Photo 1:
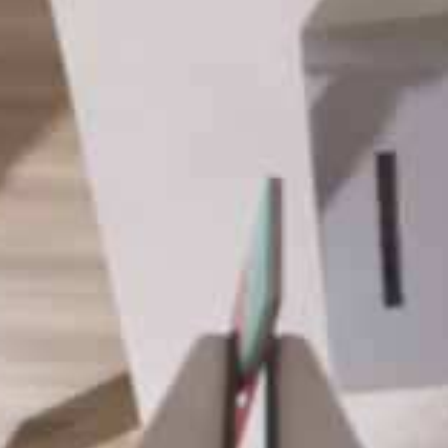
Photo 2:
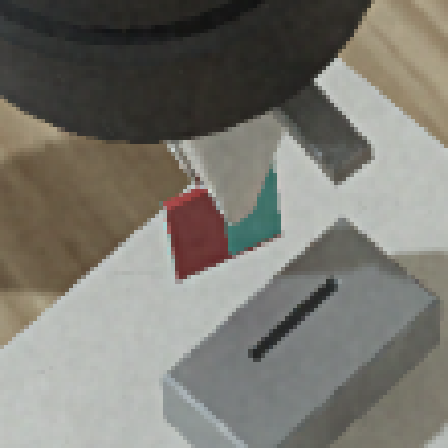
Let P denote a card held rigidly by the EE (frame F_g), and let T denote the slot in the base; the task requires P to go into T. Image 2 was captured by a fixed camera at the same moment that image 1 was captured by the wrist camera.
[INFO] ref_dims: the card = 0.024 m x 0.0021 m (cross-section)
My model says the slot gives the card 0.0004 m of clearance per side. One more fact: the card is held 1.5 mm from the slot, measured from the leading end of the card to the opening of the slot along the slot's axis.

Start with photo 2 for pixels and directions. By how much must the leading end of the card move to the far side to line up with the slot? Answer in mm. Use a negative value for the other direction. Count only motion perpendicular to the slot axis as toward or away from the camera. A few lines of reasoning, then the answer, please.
Photo 2: leading end at (228, 255), slot at (294, 318)
Photo 1: leading end at (255, 250), slot at (390, 233)
Let g be the gap along the axis, d the offset away from photo 2's camera, and s the offset to the right in photo 2
s ≈ -13.5 mm
In photo 2 it looks 12.8 mm out along the axis: 0.47 g + 0.88 d + 0.02 s = 12.8
In photo 1 it looks -2.0 mm out along the axis: 0.44 g - 0.72 d - 0.55 s = -2.0
Solving: g = 1.5 mm, d = 14.0 mm
So: -14.0
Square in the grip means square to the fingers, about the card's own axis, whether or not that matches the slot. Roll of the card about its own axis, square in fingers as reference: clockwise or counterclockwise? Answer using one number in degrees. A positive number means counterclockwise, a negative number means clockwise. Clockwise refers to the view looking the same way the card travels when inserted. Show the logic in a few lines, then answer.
Across its leading end, its midline runs from (175, 279) to (280, 232)
Square in the fingers, that would run from (181, 288) to (273, 223)
So it's rolled about 12° clockwise
So: -12
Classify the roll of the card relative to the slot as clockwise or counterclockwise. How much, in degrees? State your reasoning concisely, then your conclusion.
Across its leading end, its midline runs from (175, 279) to (280, 232)
Matched to the slot, that would run from (187, 293) to (268, 218)
So it's rolled about 20° clockwise
So: clockwise, 20 degrees
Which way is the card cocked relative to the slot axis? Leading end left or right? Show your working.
Leading end at (228, 255)
10 mm back along its center line: (225, 233)
If it were straight, that would be at (227, 232)
The difference has a component of 2.3 px left
At about 4.88 px/mm, that's 2.3 / 4.88 = 0.5 mm
Its back end leans asin(0.5 / 10) = 3° that way, so its leading end points right
So: right
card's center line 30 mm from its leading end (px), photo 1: (250, 372)
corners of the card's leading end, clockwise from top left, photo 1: (268, 174), (282, 177), (244, 319), (230, 316)
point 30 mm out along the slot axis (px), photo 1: (413, 340)
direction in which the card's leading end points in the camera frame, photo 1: [0.04, -0.58, 0.81]
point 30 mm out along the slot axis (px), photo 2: (294, 247)
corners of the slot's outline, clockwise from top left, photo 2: (246, 352), (331, 276), (341, 285), (256, 361)
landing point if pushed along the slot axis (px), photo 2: (228, 259)
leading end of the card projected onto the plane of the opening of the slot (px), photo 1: (255, 245)
